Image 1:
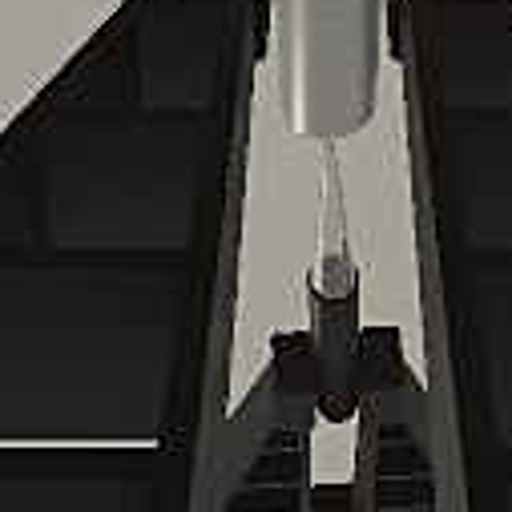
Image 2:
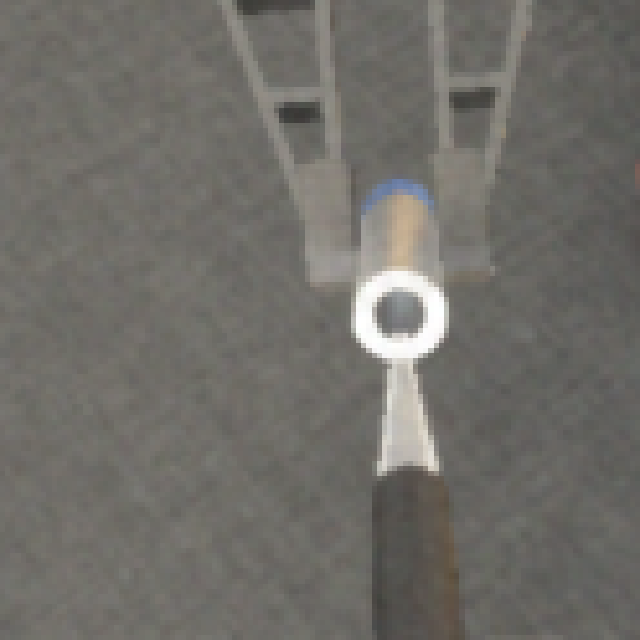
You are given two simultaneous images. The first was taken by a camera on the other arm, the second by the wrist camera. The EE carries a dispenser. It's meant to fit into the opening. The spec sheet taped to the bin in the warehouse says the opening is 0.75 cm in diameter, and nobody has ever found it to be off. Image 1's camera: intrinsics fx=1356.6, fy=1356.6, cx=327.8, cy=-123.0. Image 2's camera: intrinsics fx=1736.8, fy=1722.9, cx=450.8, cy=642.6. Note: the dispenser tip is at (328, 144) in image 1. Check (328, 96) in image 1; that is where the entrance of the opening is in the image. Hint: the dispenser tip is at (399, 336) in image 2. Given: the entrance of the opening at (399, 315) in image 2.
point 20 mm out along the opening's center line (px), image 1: (328, 178)
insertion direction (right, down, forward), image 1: [0.00, -0.65, -0.76]
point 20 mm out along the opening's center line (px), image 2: (399, 362)
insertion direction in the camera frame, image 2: [-0.03, -0.45, 0.89]
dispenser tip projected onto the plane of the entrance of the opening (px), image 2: (399, 312)
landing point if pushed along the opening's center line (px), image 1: (328, 99)

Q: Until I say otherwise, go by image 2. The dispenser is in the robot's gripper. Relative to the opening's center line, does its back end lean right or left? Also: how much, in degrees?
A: right, 1°

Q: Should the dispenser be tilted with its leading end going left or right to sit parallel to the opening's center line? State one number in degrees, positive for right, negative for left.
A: 1

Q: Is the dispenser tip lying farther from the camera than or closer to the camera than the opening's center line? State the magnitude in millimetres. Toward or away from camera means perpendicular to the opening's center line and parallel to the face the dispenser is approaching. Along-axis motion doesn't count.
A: closer, 0.4 mm

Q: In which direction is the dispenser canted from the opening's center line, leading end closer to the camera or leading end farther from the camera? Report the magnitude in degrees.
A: closer, 4°

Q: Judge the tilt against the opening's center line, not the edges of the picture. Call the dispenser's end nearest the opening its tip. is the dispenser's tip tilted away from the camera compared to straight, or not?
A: no
